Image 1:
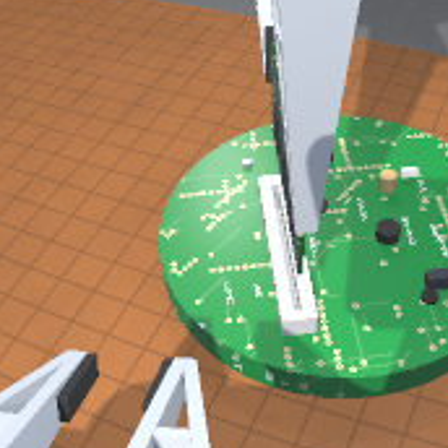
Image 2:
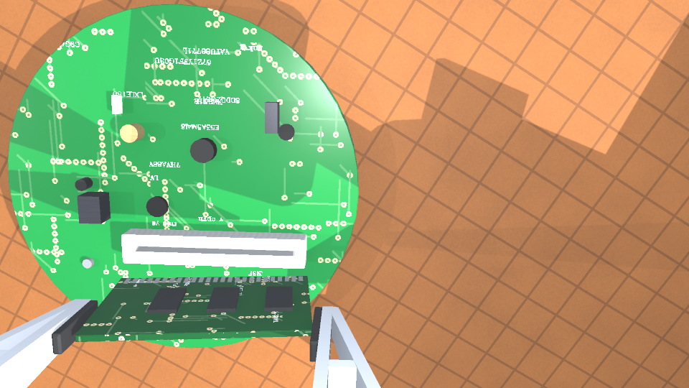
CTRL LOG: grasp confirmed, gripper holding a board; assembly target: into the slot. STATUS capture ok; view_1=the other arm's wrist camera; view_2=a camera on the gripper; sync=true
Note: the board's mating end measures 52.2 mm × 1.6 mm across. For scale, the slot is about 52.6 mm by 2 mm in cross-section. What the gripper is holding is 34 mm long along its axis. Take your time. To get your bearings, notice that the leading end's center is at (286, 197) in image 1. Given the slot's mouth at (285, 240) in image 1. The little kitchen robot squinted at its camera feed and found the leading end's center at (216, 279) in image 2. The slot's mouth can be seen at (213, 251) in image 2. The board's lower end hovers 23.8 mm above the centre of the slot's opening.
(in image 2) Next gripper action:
Swing the board's back end 6° left, pivoting on its leading end. Shift the board 7 mm left. Then slide it straight in.
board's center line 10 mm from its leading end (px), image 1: (286, 172)
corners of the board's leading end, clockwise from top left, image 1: (272, 133), (278, 132), (303, 272), (297, 273)
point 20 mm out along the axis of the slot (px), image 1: (284, 191)
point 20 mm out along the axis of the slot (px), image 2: (196, 273)
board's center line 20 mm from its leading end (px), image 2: (205, 309)
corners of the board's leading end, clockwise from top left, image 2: (123, 277), (305, 275), (305, 280), (124, 283)
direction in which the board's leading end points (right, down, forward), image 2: [-0.11, -0.22, 0.97]
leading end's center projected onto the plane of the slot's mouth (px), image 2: (234, 252)
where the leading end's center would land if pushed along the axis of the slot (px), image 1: (288, 256)
